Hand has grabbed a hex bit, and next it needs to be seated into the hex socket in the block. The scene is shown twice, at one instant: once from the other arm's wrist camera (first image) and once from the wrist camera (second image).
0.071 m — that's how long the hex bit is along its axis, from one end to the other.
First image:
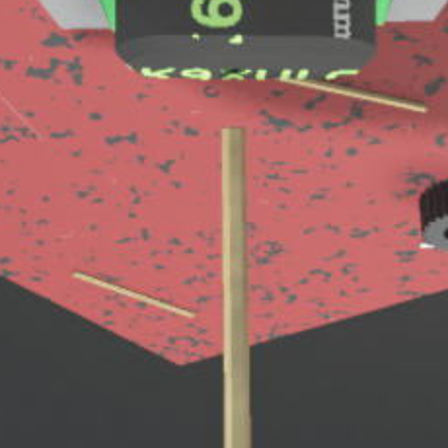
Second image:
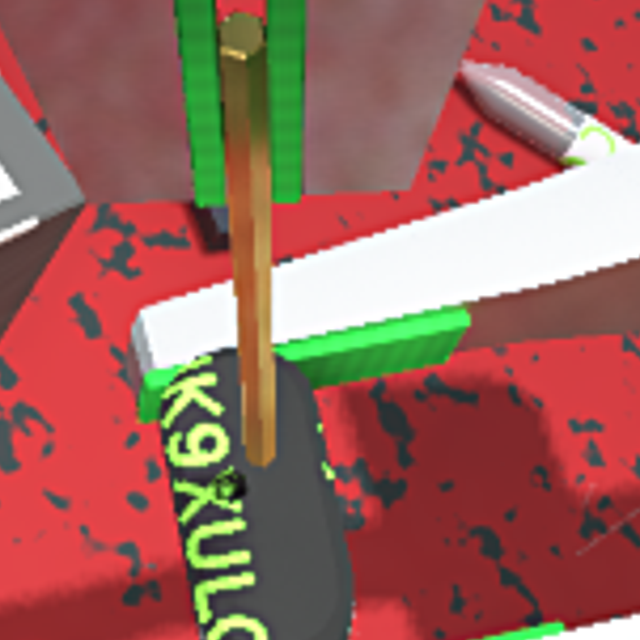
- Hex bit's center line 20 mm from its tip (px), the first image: [235, 283]
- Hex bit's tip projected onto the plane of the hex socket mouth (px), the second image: [261, 480]
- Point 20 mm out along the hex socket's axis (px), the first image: [233, 221]

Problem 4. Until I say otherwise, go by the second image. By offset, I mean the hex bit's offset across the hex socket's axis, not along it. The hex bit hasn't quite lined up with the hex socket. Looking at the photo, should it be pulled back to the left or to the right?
It should be pulled back to the left.

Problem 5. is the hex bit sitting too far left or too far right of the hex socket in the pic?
too far right
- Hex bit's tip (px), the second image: [260, 452]

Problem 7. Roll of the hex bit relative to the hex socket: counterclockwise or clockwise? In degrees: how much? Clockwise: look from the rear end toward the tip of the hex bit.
Hard to tell from this view: somewhere between 27° clockwise and 4° counterclockwise. I'd look again from closer, or from another side.
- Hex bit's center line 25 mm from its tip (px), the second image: [255, 348]
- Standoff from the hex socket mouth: 8.2 mm
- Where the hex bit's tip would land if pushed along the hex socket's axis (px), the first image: [233, 64]
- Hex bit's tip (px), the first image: [234, 127]
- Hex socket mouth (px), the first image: [232, 71]
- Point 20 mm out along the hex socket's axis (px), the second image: [223, 413]
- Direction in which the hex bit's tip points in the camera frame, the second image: [0.02, 0.17, 0.98]
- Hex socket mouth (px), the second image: [230, 486]

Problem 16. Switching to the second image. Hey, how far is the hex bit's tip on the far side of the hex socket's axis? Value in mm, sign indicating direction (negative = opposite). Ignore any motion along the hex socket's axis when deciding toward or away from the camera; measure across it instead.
0.4
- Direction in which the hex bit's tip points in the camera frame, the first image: [-0.01, -1.00, 0.04]
